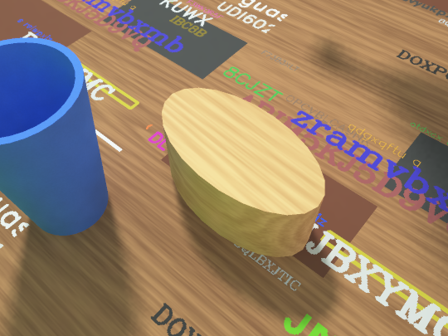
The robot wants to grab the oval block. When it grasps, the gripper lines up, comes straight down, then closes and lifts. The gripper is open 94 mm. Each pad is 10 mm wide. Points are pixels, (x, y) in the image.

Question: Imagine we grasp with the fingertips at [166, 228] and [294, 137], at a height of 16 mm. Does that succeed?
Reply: Yes.
